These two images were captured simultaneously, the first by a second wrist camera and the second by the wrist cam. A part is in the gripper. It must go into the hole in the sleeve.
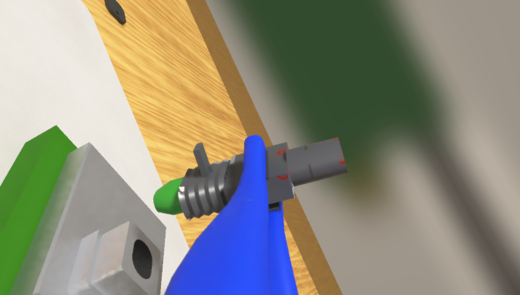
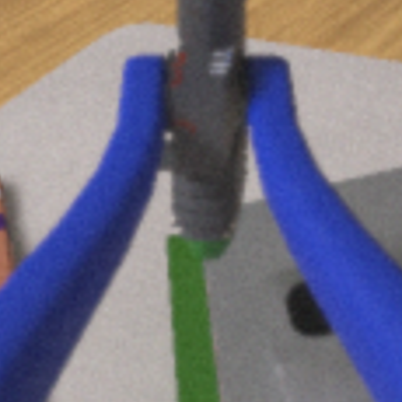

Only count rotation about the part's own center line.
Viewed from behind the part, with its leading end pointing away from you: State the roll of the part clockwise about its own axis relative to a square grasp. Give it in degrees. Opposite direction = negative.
9

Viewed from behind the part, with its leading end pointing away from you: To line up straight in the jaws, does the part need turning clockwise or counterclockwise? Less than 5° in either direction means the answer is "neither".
Counterclockwise

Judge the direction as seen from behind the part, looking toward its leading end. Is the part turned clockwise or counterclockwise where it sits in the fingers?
Clockwise
